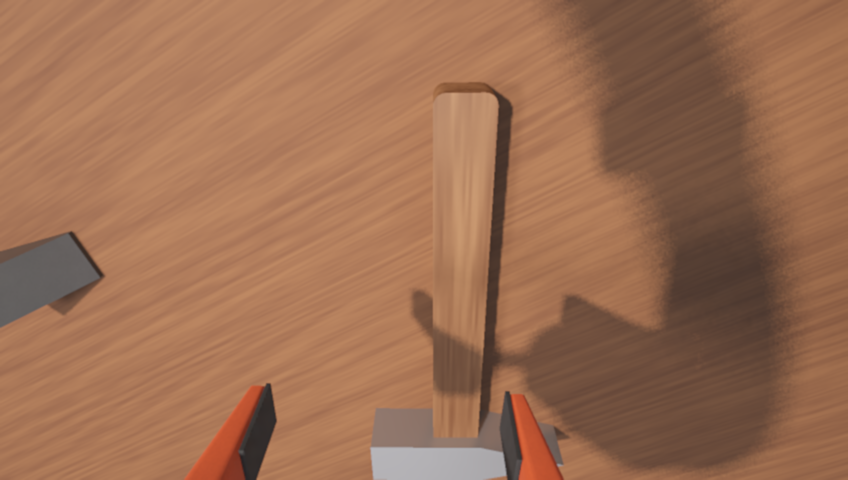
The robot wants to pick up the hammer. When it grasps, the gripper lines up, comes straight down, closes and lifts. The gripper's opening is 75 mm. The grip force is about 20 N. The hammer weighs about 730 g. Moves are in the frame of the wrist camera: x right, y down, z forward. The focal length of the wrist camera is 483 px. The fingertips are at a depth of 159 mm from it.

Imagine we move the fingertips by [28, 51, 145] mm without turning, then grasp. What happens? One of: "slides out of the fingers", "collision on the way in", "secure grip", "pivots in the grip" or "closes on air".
secure grip

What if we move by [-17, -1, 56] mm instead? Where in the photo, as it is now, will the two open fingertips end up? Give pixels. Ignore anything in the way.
[275, 357] and [443, 363]

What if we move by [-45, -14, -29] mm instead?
[74, 386] and [352, 395]

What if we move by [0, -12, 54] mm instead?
[312, 333] and [482, 338]

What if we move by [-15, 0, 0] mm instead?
[228, 402] and [456, 409]

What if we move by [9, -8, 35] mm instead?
[323, 352] and [509, 358]

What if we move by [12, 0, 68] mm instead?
[343, 353] and [503, 359]

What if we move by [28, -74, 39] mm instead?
[372, 190] and [555, 196]
